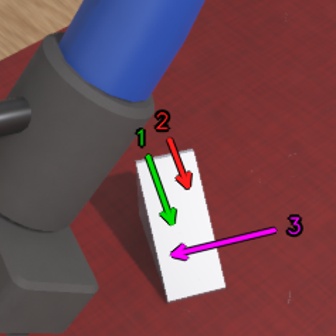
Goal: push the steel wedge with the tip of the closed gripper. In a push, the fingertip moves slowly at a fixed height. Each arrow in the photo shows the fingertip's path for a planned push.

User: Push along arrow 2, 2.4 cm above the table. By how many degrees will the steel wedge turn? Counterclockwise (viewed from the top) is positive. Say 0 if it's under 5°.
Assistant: -18

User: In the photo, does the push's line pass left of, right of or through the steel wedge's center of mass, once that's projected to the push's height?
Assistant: Right of it

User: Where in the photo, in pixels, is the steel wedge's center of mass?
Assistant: [175, 220]

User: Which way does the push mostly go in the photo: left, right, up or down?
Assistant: down

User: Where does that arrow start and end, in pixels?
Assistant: From [169, 140] to [187, 186]
